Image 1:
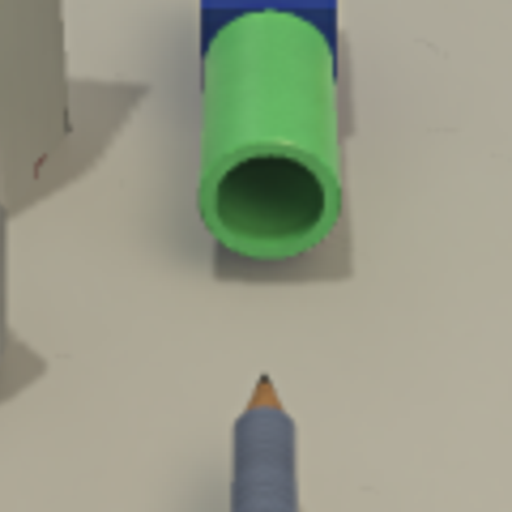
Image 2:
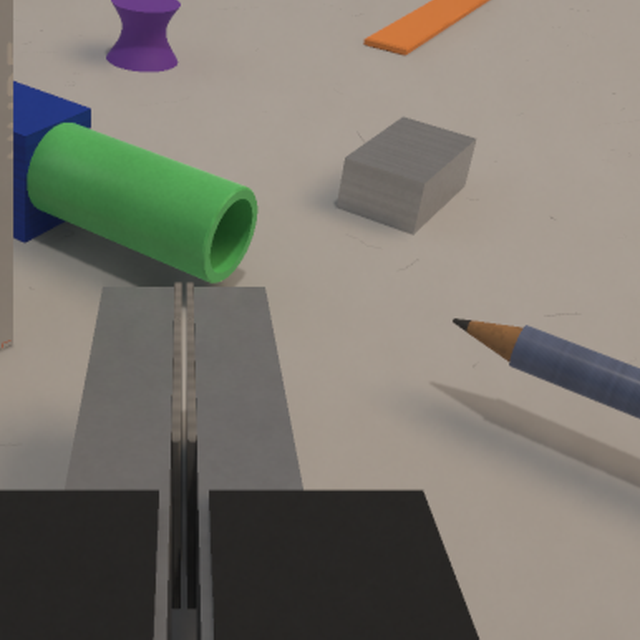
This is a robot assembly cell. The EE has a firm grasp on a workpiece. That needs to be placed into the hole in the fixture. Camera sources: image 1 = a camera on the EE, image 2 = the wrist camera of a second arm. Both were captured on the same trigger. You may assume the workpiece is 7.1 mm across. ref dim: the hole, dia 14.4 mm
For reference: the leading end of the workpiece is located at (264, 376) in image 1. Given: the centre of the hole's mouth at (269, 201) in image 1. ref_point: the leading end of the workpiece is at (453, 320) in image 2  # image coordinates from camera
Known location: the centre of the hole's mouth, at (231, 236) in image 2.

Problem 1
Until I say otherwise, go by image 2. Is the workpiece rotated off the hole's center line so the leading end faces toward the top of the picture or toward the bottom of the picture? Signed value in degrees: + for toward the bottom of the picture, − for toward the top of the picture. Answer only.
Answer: +0.1
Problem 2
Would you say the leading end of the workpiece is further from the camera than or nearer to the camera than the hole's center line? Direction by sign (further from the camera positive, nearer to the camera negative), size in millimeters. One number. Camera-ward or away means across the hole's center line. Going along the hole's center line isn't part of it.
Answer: -1
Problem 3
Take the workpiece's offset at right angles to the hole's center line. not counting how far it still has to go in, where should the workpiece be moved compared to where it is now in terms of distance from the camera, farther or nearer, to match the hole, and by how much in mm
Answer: farther, 1 mm
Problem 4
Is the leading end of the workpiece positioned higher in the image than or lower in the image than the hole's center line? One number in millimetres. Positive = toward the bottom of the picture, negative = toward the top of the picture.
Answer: -1
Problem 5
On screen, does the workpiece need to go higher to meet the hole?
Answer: No
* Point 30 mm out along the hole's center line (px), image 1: (270, 323)
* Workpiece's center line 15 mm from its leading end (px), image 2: (544, 356)
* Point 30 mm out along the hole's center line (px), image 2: (381, 295)
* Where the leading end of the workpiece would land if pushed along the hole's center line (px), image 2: (230, 231)
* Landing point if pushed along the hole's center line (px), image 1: (264, 193)
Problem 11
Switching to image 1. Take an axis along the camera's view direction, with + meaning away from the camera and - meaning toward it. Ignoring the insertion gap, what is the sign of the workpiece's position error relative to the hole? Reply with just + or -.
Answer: -
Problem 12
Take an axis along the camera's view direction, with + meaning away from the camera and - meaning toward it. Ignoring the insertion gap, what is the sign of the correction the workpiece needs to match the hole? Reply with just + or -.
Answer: +
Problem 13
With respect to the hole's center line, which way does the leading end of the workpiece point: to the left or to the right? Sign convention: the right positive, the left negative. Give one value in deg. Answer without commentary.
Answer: 0.0
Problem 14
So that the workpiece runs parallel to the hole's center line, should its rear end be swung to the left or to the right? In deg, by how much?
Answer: 0.0 deg
